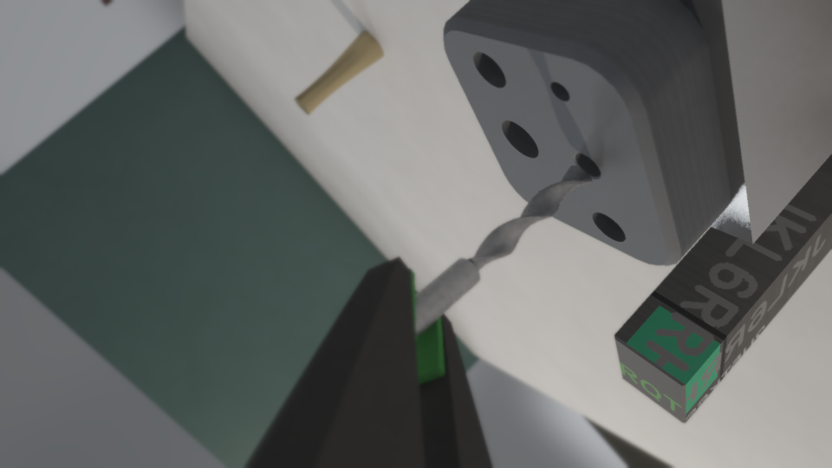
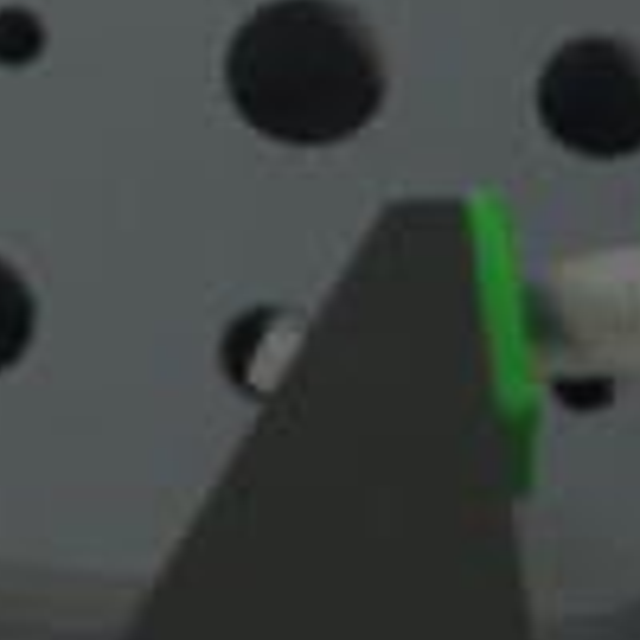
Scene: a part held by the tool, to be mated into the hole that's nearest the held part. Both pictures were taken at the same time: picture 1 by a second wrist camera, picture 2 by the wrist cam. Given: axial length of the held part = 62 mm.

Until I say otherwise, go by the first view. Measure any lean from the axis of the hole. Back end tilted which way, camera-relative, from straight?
Toward the camera.
